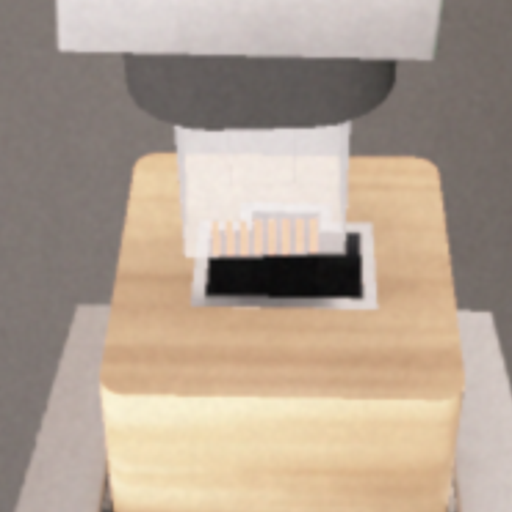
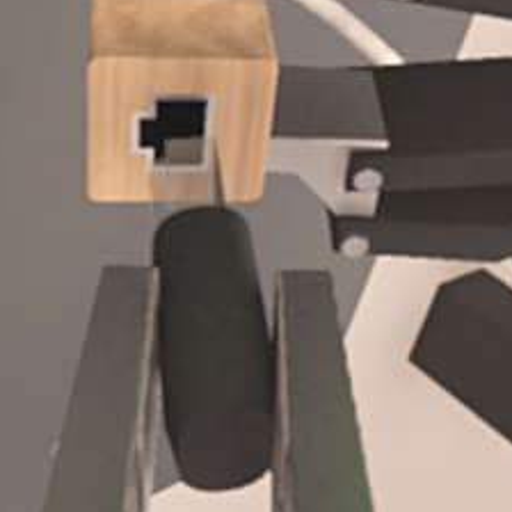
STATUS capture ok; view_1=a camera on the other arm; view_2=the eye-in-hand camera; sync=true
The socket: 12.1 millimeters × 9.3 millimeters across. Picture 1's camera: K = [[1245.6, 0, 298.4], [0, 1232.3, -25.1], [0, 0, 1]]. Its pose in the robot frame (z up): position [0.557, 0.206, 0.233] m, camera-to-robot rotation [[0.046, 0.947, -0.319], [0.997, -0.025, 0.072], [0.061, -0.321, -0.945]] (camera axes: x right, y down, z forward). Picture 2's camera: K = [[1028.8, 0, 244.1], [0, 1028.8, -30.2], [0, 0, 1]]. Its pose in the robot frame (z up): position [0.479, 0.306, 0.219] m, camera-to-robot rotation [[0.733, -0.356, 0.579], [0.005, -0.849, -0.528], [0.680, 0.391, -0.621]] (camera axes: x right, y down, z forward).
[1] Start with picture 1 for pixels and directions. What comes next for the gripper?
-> Swing the gripped connector's rear end 2.8° away from the camera, pivoting on its leading end. Twist it 2.8° clockwise, as seen from its rear end. Move the gripped connector 1.6 mm right and 1.2 mm away from the camera. Then push it straight in.
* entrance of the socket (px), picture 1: (284, 263)
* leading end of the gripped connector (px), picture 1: (264, 223)
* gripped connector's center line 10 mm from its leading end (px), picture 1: (262, 126)
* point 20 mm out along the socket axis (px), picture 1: (288, 62)
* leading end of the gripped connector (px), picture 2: (190, 169)
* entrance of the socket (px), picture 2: (179, 133)
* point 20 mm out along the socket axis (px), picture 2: (185, 240)
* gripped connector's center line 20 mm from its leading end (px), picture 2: (205, 287)
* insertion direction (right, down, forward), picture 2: [-0.09, -0.53, 0.85]
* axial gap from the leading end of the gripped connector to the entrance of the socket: 5.6 mm
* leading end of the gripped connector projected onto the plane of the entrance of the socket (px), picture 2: (188, 142)
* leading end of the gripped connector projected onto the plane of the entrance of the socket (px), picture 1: (263, 275)
